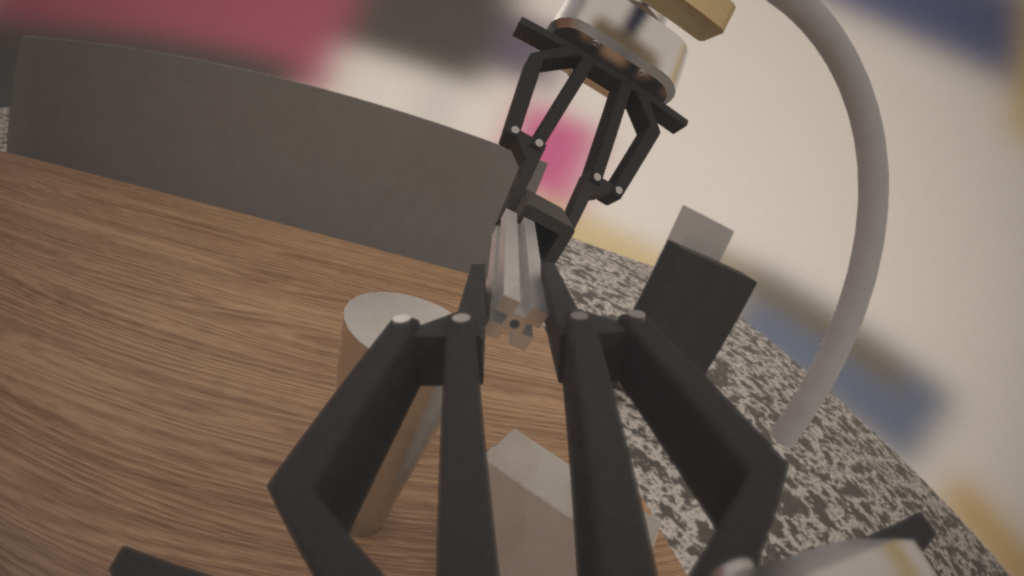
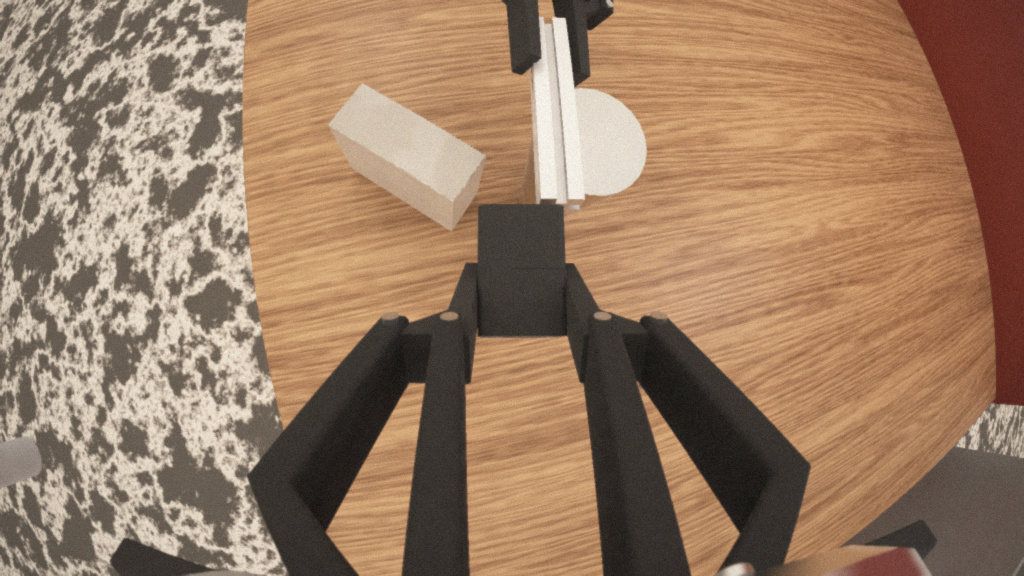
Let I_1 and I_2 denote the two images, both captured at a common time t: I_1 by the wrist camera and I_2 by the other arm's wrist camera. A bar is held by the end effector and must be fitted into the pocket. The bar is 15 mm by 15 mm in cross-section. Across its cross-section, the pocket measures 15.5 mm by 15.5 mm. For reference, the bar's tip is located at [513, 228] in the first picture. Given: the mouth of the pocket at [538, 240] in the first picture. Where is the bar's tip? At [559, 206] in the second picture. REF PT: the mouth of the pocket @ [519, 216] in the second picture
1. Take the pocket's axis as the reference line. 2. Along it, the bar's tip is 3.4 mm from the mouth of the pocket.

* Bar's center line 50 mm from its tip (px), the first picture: [513, 272]
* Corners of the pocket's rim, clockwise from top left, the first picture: [532, 219], [559, 234], [543, 260], [516, 246]
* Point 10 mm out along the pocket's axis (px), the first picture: [539, 247]
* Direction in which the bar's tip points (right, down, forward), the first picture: [0.01, -0.47, 0.88]
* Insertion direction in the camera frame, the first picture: [-0.01, -0.41, 0.91]
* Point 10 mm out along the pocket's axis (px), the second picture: [519, 189]
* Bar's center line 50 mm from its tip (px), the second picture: [551, 92]
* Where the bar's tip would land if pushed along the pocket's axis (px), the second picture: [560, 216]
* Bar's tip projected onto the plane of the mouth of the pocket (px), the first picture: [513, 226]

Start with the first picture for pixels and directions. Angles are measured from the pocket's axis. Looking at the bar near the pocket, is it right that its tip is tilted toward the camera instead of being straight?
Yes

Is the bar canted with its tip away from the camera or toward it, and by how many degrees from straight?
Tip toward the camera, 3°

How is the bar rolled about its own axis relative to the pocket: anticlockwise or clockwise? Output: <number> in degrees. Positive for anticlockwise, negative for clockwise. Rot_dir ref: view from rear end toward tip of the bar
1

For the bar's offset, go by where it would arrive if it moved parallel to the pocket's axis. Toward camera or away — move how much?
9.4 mm away from the camera.

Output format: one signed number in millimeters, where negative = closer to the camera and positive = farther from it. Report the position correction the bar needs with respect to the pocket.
9.4

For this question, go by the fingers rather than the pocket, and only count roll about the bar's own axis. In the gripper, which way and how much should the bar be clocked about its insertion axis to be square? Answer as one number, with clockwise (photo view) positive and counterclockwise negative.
-27°

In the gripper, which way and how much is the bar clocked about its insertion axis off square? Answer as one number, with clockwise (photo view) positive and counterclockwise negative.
27°

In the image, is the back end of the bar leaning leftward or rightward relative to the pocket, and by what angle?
Leftward, 2°

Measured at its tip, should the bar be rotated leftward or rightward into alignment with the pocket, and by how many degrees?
Leftward, 2°

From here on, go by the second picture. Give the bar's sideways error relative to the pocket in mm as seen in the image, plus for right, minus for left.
+14.3 mm

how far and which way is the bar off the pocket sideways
14.3 mm right
